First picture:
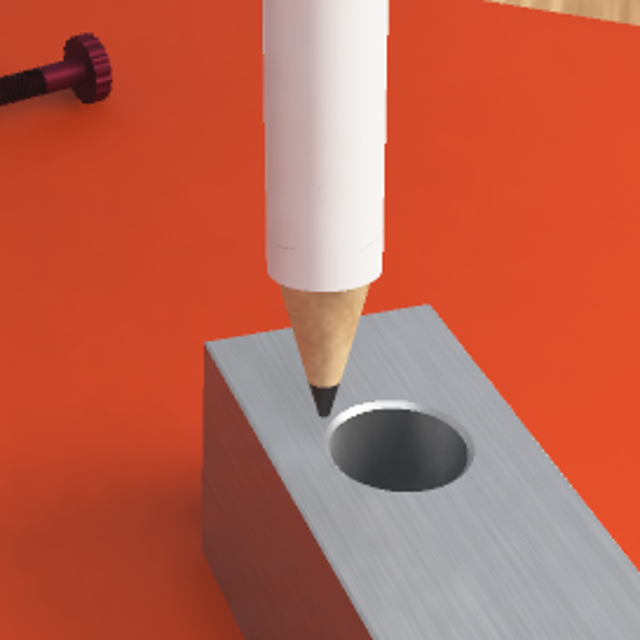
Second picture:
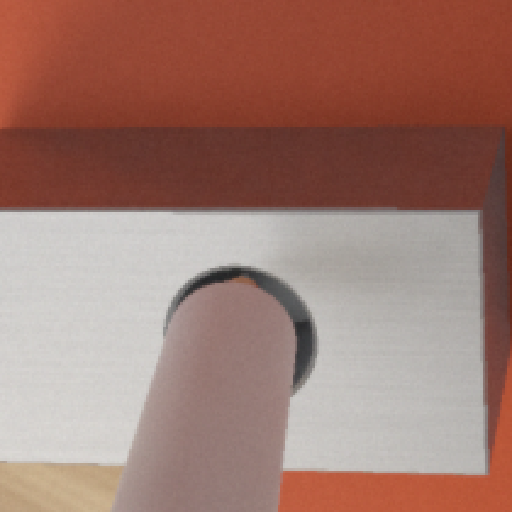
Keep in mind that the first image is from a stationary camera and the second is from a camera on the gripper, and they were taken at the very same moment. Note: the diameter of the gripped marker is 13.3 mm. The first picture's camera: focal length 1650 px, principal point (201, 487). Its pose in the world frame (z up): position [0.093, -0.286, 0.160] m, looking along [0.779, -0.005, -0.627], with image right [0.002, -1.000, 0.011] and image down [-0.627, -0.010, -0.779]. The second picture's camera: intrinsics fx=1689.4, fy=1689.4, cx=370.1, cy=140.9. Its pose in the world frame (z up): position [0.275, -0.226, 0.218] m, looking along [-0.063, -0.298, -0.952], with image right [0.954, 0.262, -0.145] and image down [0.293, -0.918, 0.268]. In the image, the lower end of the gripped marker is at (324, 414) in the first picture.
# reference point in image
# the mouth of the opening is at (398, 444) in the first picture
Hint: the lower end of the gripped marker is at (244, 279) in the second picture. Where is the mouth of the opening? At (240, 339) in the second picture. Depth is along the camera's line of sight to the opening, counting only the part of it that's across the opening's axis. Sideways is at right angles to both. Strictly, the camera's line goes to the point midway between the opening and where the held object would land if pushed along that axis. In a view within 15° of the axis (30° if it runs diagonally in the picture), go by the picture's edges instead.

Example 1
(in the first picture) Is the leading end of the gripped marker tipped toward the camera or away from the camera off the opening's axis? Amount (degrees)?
toward, 8°

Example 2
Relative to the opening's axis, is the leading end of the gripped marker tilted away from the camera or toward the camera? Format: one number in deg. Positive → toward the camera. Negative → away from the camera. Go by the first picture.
8

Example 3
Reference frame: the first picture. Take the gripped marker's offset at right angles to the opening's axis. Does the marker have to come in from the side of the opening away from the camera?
No

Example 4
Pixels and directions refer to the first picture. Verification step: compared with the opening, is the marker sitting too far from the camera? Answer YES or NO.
NO

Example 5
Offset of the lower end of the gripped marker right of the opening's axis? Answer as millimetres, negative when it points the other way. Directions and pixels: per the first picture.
-9
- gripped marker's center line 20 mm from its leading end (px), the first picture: (324, 261)
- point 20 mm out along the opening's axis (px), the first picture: (413, 307)
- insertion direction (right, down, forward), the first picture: [-0.01, 0.78, 0.63]
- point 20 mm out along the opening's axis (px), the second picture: (199, 410)
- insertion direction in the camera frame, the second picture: [0.15, -0.27, 0.95]
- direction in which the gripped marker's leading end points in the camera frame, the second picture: [0.00, -0.26, 0.97]
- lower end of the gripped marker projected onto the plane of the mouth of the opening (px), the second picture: (254, 264)
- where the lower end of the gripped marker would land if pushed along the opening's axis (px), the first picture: (321, 447)

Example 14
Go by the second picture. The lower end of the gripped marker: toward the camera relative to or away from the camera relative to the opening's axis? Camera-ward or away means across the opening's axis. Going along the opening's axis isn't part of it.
toward

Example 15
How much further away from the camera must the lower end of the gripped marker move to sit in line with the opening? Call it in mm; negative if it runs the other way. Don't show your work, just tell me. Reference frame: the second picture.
9

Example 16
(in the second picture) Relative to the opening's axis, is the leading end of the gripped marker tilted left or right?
left

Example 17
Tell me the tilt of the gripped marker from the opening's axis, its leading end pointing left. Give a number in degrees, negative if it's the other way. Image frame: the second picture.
7
